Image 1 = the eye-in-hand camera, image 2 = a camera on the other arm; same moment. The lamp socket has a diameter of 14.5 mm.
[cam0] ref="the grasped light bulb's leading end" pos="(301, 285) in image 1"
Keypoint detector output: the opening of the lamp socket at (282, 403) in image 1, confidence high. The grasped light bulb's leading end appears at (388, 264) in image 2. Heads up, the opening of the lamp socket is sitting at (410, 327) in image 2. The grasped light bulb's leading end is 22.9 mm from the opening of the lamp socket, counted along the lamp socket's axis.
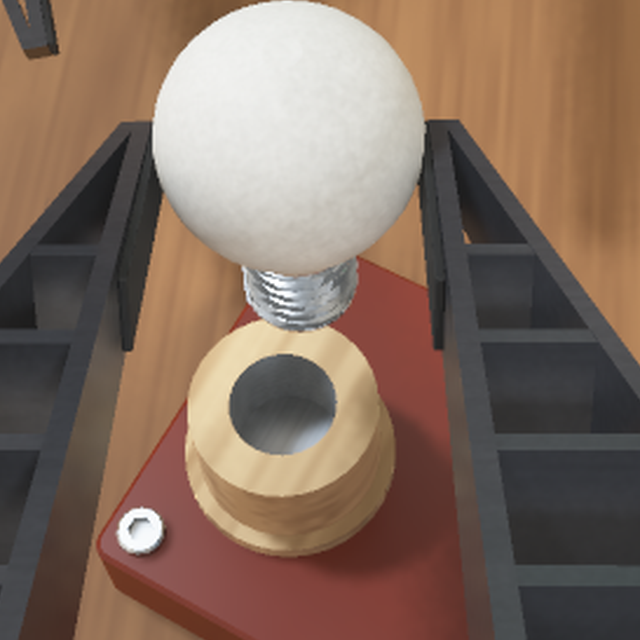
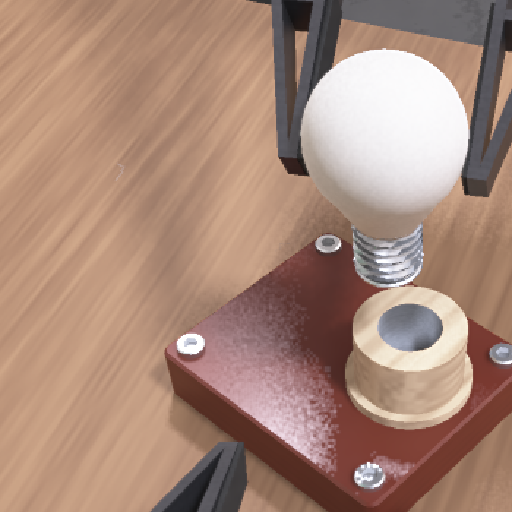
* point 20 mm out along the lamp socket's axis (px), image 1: (271, 337)
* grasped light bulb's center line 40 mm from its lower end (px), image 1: (284, 88)
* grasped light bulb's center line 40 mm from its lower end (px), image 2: (383, 96)
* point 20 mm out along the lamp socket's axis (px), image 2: (412, 259)
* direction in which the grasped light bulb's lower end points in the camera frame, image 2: [0.01, 0.57, 0.82]
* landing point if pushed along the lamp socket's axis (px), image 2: (388, 342)
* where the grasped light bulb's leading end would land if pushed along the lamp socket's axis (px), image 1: (311, 364)
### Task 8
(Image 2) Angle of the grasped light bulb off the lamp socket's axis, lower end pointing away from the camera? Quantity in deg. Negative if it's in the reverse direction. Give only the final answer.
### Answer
3
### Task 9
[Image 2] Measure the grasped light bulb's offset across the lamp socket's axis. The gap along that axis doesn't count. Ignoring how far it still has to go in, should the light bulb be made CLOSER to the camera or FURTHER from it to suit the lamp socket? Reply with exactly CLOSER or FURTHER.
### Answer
FURTHER
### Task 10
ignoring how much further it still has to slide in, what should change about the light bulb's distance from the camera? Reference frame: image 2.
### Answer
make it farther
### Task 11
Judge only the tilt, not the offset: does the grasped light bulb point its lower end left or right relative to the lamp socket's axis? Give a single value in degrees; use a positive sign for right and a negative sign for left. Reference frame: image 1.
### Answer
-1
